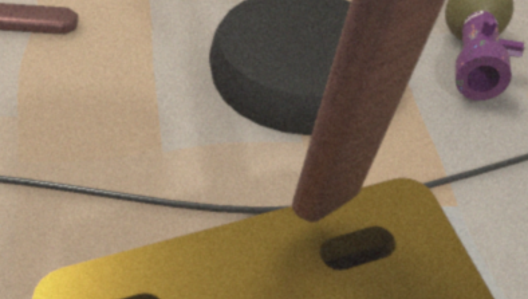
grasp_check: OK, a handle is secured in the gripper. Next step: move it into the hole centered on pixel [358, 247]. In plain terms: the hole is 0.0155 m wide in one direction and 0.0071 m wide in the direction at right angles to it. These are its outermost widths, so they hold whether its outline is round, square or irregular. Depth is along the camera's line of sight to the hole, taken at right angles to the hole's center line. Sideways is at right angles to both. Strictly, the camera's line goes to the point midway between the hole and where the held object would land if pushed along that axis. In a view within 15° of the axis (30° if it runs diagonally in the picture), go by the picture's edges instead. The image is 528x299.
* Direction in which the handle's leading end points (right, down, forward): [-0.14, 0.46, 0.88]
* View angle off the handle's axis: 35 deg
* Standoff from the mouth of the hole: 5.4 mm
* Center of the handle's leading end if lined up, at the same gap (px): (366, 232)
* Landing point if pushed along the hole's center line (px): (316, 223)

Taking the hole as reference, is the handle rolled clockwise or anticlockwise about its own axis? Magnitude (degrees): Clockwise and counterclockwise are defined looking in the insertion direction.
16 deg anticlockwise

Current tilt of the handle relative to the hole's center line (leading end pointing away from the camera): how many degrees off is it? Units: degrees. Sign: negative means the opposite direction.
0

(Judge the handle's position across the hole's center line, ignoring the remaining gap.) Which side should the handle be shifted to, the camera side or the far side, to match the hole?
The camera side, 1.3 mm.

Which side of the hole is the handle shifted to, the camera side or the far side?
The far side, 1.3 mm.
